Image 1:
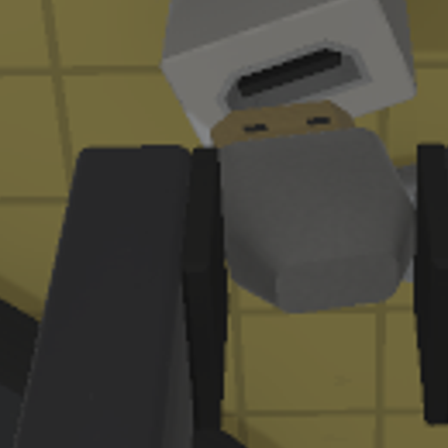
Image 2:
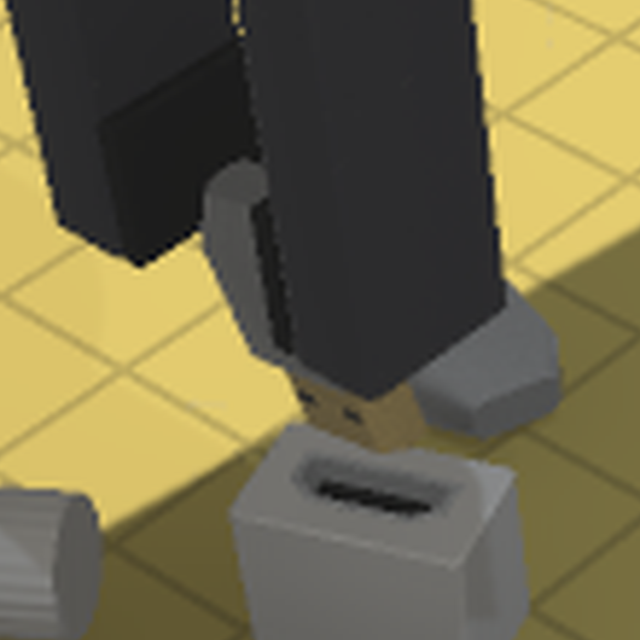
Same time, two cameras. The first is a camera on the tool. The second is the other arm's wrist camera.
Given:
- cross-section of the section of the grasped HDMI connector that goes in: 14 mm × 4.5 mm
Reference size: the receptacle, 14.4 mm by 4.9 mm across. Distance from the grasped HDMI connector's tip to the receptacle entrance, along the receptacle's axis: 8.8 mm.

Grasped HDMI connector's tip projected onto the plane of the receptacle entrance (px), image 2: (373, 497)
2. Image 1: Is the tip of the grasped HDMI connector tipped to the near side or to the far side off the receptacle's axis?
Far side
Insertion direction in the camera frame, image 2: [-0.02, 0.68, 0.74]
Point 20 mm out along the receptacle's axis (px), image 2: (345, 325)
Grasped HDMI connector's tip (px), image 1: (280, 124)
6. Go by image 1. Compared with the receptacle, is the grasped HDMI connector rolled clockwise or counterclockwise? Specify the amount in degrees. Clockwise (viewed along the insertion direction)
Clockwise, 21°
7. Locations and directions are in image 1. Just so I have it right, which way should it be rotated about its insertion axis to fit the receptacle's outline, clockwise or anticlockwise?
Anticlockwise
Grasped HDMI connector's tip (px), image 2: (361, 427)
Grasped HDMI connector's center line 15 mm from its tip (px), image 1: (308, 202)
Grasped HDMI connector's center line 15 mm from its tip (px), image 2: (306, 301)
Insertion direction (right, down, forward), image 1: [-0.01, -0.55, 0.84]
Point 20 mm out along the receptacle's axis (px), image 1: (288, 200)
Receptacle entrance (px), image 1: (289, 81)
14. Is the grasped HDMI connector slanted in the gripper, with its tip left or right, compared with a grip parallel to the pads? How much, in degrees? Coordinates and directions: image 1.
Left, 11°
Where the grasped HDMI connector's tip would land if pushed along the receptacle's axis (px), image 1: (281, 75)
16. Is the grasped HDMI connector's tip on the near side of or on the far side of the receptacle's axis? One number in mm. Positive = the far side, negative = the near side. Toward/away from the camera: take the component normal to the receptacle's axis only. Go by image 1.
-0.7
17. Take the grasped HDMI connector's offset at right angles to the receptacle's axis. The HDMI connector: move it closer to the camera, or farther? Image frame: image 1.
Farther
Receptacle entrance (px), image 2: (372, 489)
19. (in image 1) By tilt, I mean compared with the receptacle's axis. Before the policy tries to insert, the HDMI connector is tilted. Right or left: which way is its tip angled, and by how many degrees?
Left, 10 degrees
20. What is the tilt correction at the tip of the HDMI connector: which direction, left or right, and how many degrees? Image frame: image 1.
Right, 10°
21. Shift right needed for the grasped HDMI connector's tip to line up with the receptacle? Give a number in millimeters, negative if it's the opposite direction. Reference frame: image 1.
0.9
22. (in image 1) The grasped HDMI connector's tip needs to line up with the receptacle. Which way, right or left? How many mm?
Right, 0.9 mm
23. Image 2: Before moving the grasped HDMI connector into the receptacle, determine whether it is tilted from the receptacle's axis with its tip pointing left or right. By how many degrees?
Right, 12°
